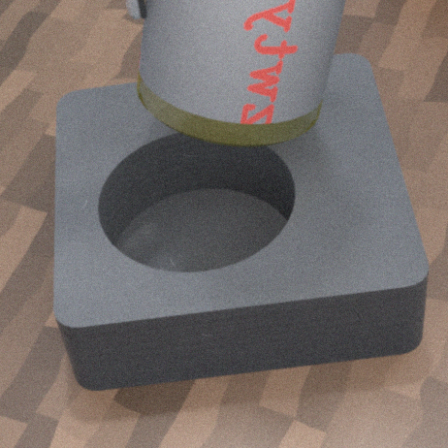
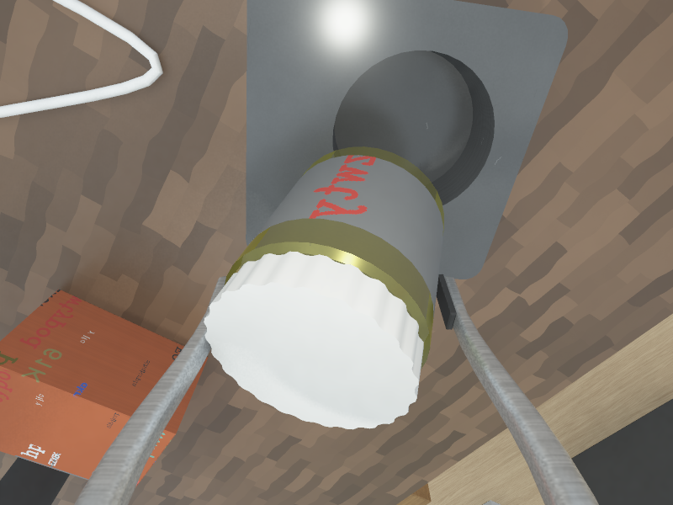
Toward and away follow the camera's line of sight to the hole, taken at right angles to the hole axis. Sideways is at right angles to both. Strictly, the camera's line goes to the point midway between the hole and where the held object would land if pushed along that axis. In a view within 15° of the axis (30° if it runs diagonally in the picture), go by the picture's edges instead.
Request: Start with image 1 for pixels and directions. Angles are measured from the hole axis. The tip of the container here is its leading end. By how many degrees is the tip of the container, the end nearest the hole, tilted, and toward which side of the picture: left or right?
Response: 14.0° to the left

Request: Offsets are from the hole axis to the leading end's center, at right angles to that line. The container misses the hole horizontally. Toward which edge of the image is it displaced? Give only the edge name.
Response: right

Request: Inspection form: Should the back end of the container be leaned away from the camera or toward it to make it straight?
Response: The back end should be leaned 10.4° toward the camera.

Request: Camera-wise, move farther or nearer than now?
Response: Nearer

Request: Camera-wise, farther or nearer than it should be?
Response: Farther
